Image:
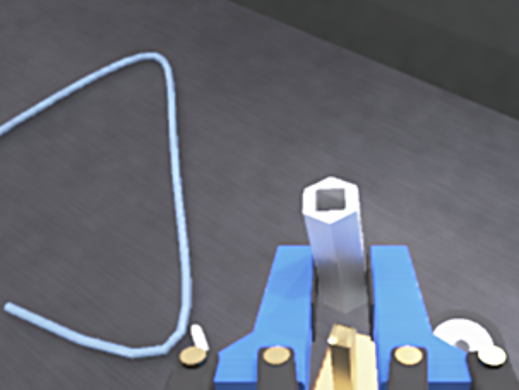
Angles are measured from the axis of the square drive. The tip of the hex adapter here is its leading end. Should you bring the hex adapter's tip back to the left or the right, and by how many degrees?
The left, 3.8°
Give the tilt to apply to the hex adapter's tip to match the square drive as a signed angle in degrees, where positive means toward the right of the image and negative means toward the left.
-3.8°
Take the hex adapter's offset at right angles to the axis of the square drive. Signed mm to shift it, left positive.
1.7 mm
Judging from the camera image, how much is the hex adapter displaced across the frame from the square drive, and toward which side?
1.7 mm toward the right
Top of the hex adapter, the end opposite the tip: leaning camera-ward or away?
Away
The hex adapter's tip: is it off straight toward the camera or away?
Toward, by 1.6°.
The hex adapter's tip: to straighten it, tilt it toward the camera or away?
Away, by 1.6°.
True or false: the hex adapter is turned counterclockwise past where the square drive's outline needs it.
True
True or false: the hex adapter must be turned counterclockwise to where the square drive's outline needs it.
False
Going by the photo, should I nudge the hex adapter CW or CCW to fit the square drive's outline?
Nudge it 17.7° CW.
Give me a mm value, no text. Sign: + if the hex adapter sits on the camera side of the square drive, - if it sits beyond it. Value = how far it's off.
-2.8
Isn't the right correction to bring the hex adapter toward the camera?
Yes
